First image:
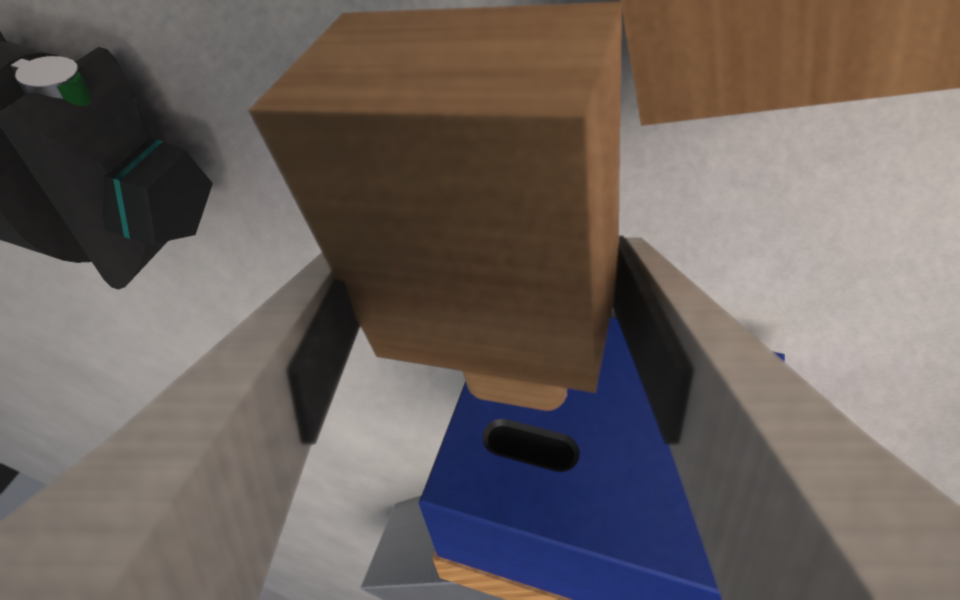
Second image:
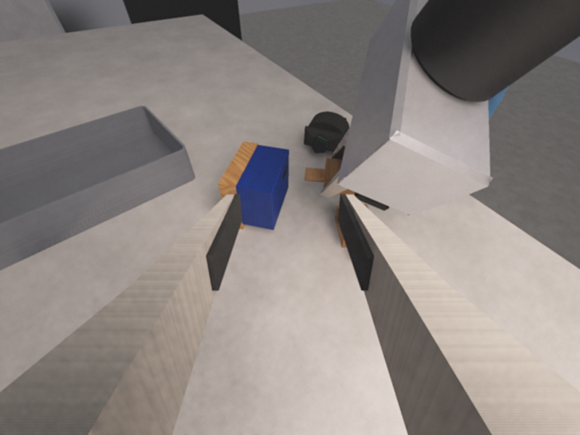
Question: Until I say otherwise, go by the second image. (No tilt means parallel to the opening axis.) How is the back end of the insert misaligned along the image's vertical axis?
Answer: Tilted up
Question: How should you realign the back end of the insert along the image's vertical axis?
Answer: Tilt it down
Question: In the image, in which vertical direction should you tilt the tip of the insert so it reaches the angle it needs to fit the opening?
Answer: Up
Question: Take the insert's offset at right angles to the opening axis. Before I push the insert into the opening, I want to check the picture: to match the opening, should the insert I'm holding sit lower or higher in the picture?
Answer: lower
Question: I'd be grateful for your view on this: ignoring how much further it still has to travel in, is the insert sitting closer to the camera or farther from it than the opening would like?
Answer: farther
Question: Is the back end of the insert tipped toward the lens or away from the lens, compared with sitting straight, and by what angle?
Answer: Away from the lens, 4.8°
